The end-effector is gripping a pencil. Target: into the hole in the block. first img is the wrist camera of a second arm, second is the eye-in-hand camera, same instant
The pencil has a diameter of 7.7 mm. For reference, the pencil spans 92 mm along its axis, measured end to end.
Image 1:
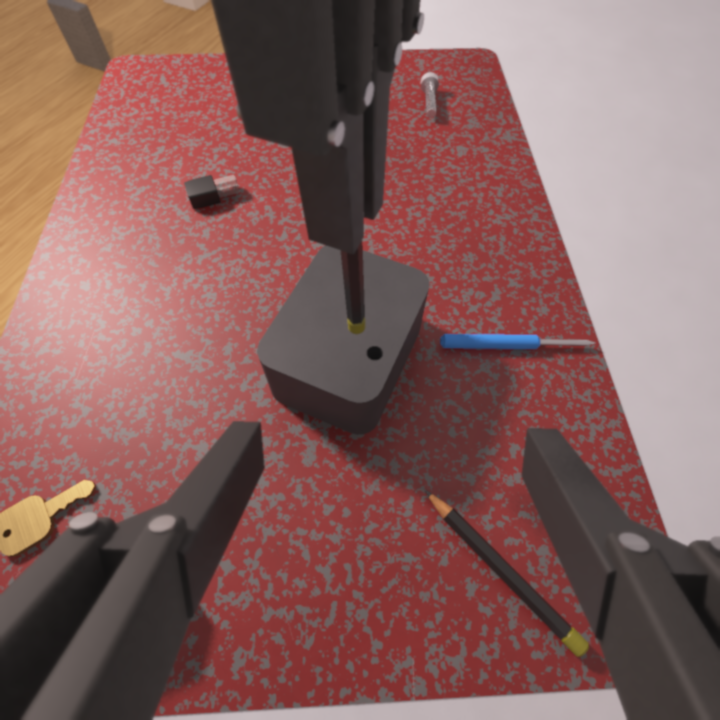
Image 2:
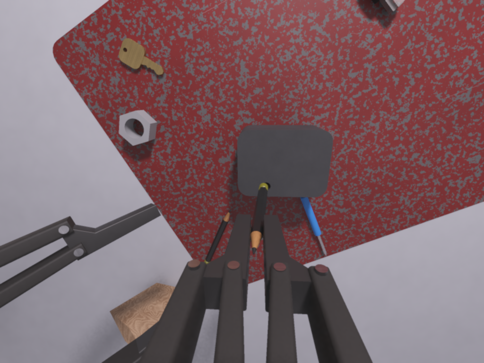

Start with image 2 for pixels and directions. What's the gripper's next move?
Swing the pencil's back end 4.1° right, pivoting on its leading end. Move the pencil 2 mm right and 8 mm away from the camera. Then guide it straight in.
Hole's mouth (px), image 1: (374, 353)
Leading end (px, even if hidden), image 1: (356, 327)
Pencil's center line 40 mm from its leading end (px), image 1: (353, 274)
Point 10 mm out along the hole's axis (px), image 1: (375, 342)
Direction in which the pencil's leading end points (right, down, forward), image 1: [0.03, 0.44, 0.90]
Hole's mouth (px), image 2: (266, 186)
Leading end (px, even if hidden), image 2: (263, 186)
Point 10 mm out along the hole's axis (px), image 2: (266, 190)
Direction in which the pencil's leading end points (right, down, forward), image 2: [0.14, -0.33, 0.93]
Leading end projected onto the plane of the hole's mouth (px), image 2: (263, 178)
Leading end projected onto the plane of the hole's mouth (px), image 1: (356, 352)
